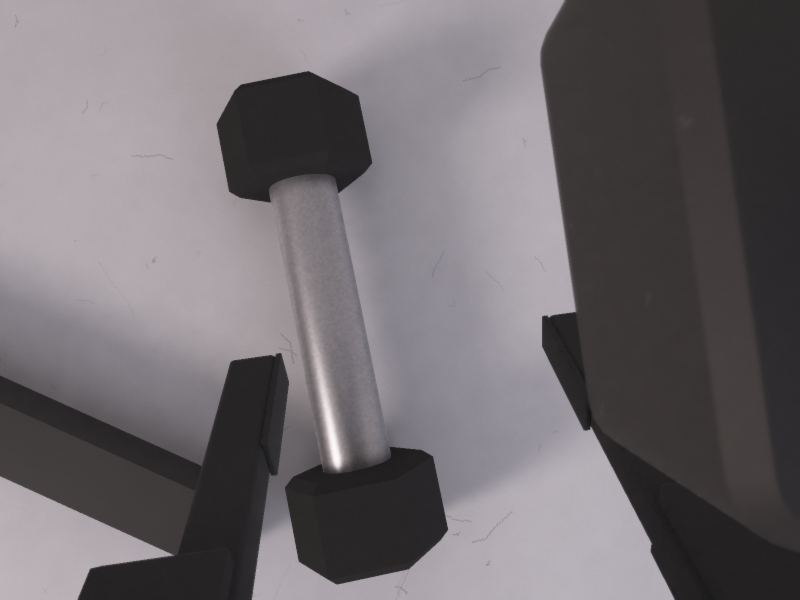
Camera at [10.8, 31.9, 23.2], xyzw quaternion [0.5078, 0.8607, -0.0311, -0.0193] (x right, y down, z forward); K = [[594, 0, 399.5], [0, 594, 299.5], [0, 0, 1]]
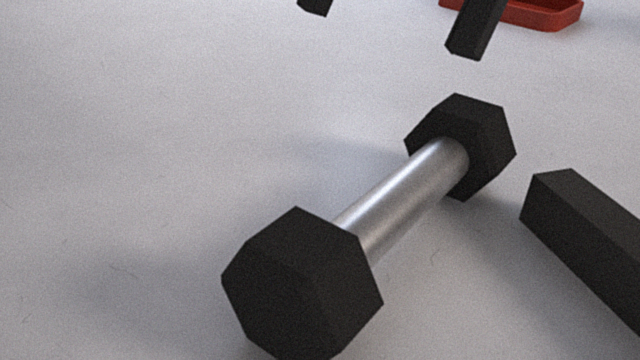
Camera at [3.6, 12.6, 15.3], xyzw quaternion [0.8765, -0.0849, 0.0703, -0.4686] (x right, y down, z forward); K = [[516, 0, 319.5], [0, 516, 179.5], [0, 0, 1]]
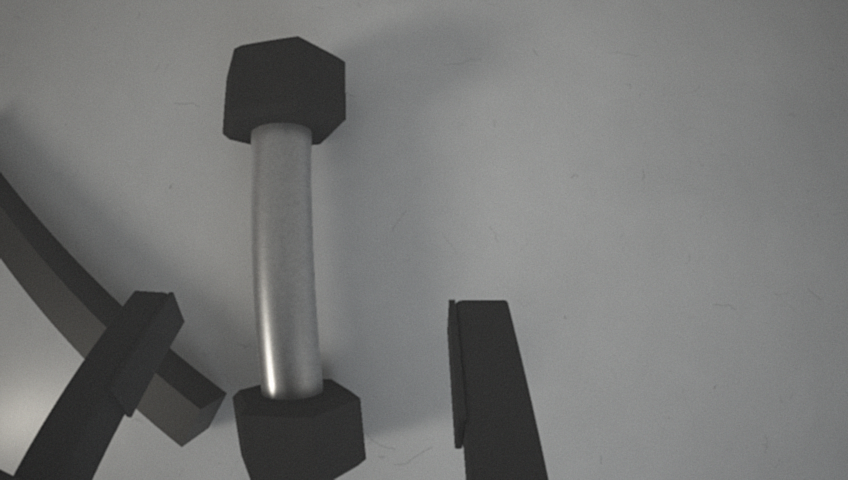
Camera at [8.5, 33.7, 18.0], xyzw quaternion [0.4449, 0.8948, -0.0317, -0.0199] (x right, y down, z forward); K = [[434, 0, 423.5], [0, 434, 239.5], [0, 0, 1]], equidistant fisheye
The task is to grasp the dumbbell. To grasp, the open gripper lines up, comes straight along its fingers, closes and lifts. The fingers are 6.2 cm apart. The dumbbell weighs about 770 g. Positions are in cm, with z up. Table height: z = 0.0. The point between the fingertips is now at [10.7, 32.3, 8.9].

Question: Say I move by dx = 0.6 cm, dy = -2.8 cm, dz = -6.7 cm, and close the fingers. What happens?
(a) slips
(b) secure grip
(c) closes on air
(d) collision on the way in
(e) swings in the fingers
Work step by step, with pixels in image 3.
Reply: Open fingertips: [211, 260] and [364, 263]
Their height above the table: 2.2 cm
Way in: clear.
The fingers overlap it by 1.8 cm from their tips.
Width at the pads: 2.3 cm
Once gripped, the pads press on it about 5° from head-on.
Weight: about 770 g
Center of mass: [282, 260]
The pads can hold that.
Answer: b
